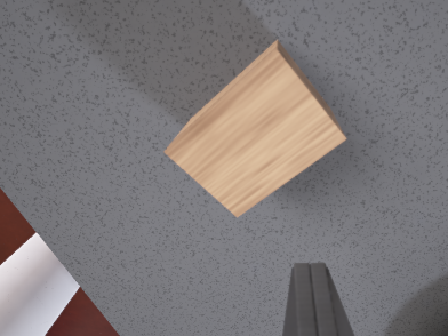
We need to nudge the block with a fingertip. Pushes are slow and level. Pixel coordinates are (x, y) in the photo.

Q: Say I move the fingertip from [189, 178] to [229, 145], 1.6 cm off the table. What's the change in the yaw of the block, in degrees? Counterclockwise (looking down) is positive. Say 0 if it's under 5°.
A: 0
